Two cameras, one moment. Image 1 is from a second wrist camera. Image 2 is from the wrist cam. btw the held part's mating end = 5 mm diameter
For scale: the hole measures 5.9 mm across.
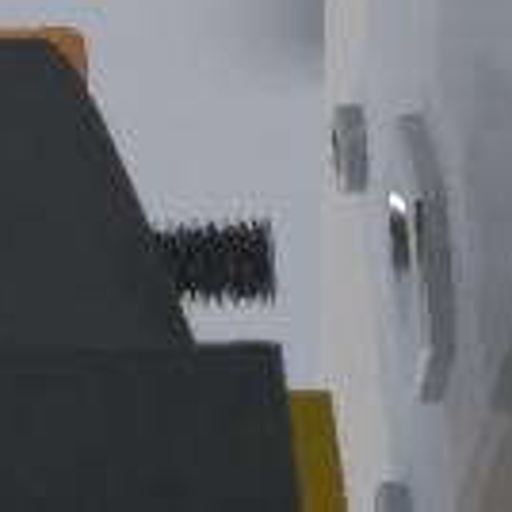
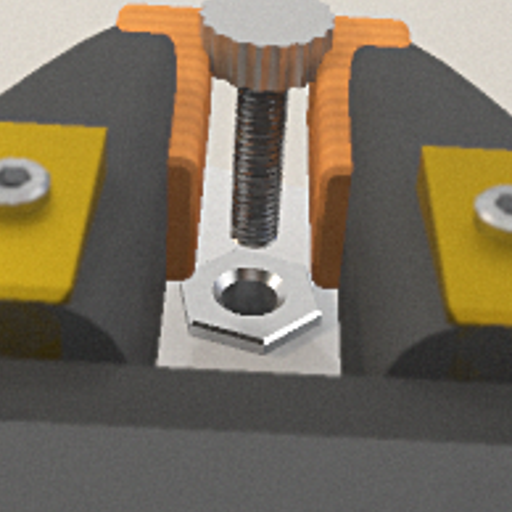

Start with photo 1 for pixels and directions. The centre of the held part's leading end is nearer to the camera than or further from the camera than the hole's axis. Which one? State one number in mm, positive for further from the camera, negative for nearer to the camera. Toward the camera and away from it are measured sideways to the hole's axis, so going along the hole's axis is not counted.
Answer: 0
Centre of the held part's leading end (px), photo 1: (272, 260)
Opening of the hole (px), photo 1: (400, 257)
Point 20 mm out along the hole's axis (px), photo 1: (43, 266)
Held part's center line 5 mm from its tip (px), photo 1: (182, 263)
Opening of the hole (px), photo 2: (249, 291)
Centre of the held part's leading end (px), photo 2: (253, 235)
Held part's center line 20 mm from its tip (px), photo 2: (265, 56)
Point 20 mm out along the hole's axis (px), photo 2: (260, 124)
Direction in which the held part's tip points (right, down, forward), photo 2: [-0.06, 0.83, 0.56]
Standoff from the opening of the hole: 7 mm
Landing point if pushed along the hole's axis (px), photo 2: (249, 291)
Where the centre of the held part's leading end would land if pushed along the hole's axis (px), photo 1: (400, 257)
